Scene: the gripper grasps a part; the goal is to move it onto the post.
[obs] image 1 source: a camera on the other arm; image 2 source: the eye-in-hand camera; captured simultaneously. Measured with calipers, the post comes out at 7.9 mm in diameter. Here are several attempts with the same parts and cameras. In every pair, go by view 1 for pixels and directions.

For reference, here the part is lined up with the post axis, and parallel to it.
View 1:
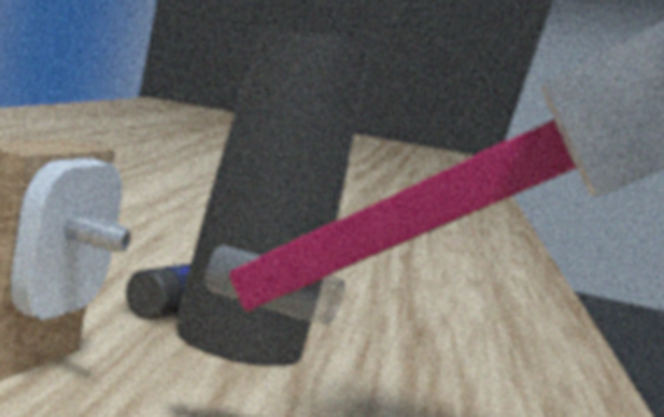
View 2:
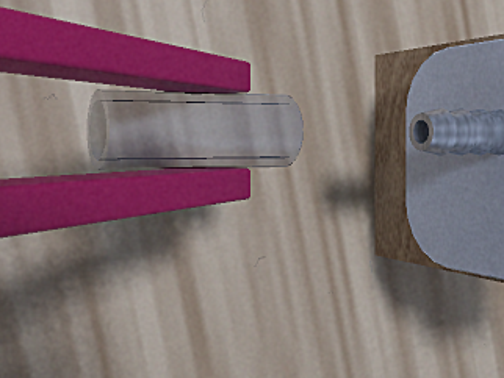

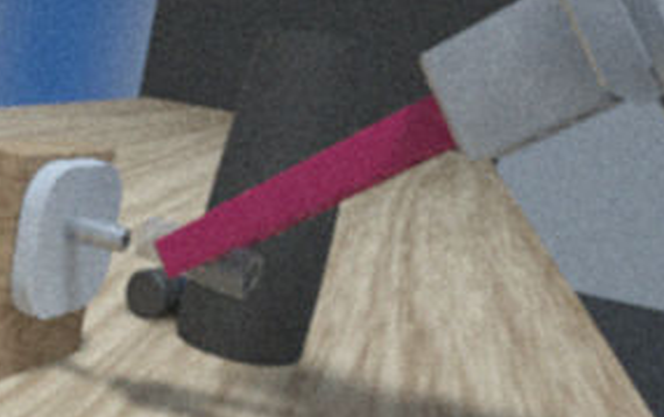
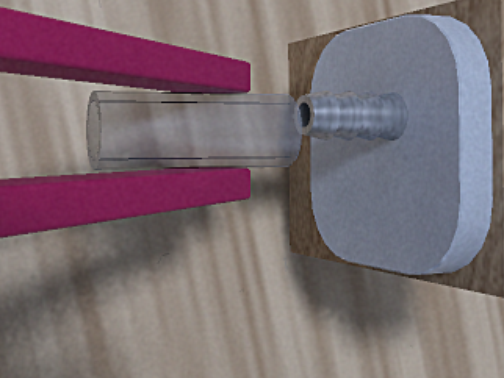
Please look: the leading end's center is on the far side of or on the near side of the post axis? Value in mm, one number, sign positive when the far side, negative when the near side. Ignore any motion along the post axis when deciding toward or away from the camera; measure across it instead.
+2

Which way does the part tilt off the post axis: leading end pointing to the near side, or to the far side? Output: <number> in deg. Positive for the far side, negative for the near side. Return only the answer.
-1

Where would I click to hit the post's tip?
(125, 241)

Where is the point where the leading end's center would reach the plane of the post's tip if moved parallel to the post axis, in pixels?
(132, 232)

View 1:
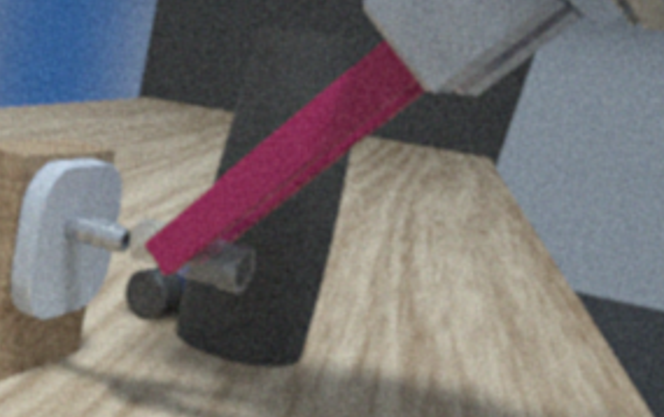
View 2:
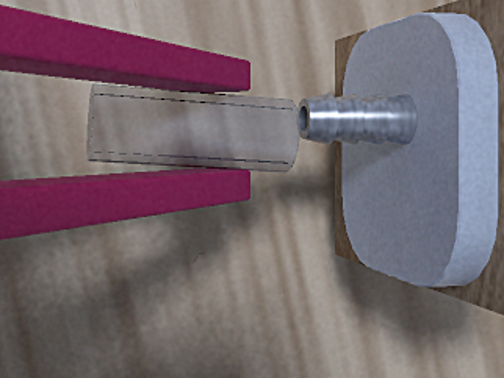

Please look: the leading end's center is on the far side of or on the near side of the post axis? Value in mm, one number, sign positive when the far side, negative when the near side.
+2

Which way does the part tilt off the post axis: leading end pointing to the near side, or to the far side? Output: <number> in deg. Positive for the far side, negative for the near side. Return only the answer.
+4

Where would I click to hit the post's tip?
(125, 241)

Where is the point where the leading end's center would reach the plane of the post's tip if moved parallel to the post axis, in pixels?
(131, 235)

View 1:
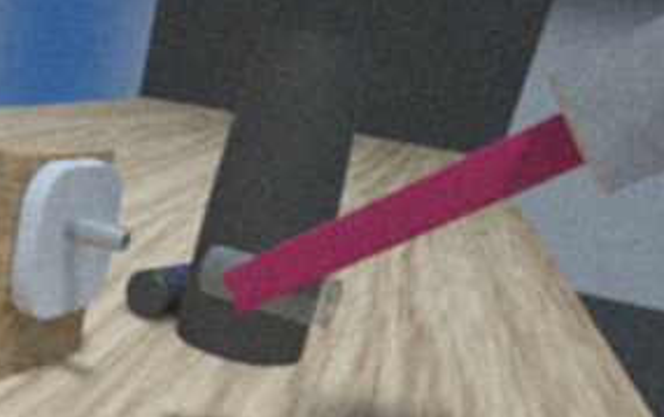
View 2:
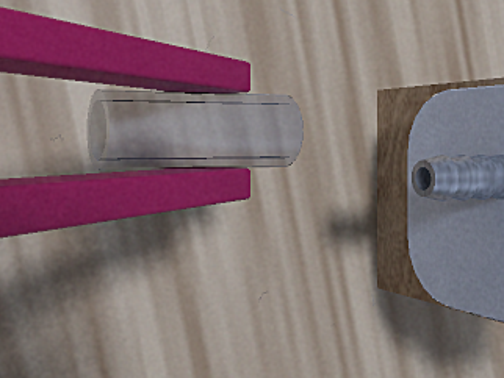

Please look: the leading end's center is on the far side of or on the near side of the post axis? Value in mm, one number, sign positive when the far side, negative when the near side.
-8

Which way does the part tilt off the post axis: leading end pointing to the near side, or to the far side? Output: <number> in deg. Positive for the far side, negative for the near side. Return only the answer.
0

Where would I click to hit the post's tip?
(125, 241)

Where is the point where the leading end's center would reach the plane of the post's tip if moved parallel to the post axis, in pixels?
(111, 239)

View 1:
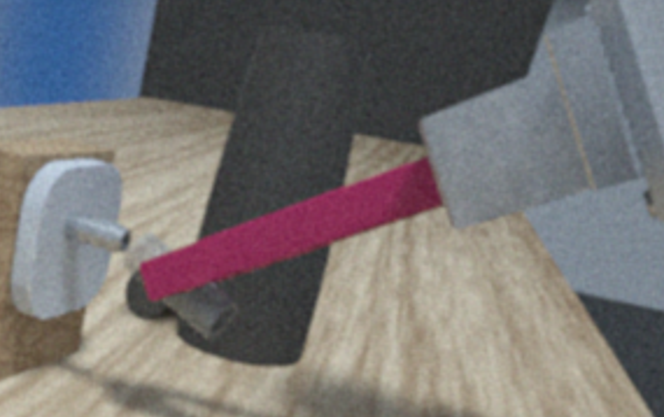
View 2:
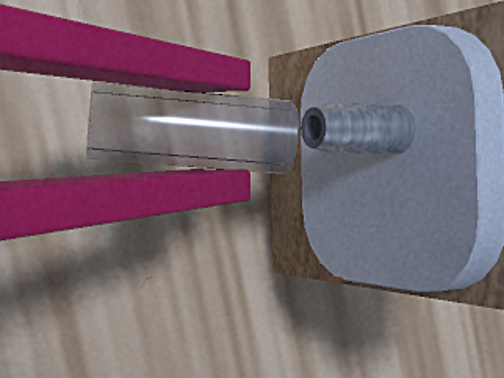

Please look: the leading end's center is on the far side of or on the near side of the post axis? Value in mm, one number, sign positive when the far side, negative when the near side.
+2

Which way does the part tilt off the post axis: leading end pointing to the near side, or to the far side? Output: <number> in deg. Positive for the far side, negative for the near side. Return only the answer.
+1

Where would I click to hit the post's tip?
(125, 241)

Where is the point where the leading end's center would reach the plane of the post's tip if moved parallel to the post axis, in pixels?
(127, 247)
